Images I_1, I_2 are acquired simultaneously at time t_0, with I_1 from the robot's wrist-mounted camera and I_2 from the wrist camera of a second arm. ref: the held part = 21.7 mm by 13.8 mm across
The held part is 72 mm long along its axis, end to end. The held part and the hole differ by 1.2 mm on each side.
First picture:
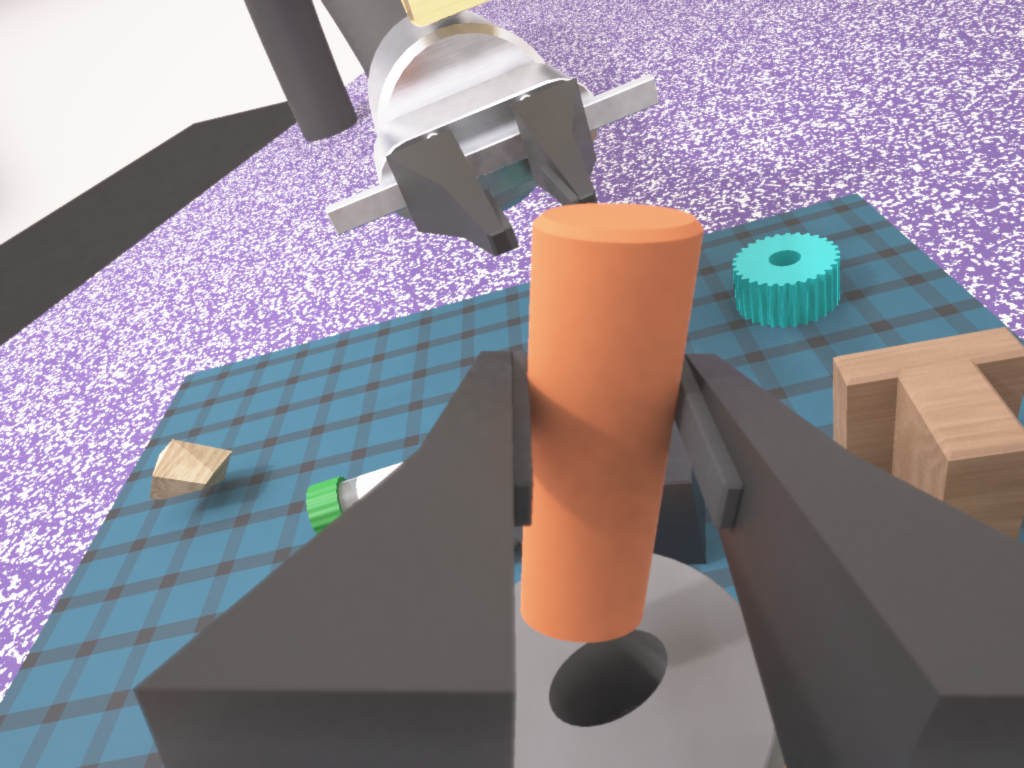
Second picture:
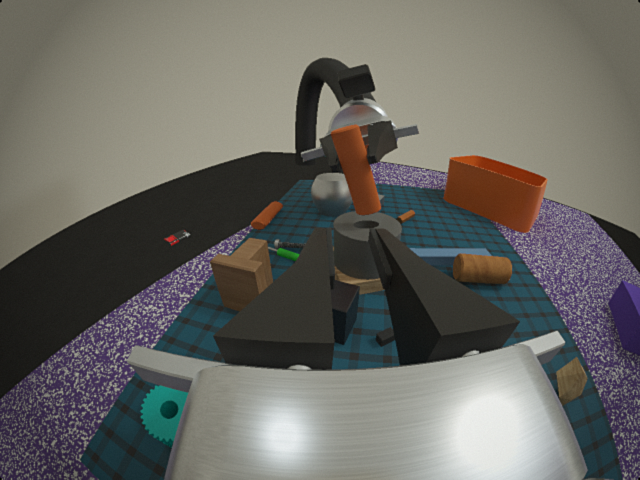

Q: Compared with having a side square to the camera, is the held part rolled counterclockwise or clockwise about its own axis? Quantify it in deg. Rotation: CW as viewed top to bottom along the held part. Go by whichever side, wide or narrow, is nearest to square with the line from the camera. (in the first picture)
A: 9 deg counterclockwise
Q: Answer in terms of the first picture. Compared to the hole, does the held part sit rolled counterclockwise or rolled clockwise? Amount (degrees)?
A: 23 deg clockwise
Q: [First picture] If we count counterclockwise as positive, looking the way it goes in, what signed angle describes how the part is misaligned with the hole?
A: -23°
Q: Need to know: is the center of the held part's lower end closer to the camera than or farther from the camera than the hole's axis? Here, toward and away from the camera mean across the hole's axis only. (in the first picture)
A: farther
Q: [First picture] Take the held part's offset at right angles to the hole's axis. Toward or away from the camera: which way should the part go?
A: Toward the camera
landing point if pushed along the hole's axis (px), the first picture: (597, 657)
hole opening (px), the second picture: (366, 224)
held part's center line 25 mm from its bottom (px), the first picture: (591, 506)
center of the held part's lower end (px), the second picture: (368, 211)
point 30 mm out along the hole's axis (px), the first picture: (571, 579)
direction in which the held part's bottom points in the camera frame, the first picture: [-0.01, 0.86, 0.50]
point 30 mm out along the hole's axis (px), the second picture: (368, 191)
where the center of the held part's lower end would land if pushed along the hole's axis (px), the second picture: (367, 226)
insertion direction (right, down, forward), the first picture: [0.28, 0.76, 0.59]
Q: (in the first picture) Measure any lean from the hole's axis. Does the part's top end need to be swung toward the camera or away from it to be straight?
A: The top end needs to be swung toward the camera.
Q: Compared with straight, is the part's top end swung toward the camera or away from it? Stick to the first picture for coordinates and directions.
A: The top end is swung away from the camera.
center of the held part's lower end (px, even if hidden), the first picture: (581, 615)
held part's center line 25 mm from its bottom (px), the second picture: (361, 184)
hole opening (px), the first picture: (608, 675)
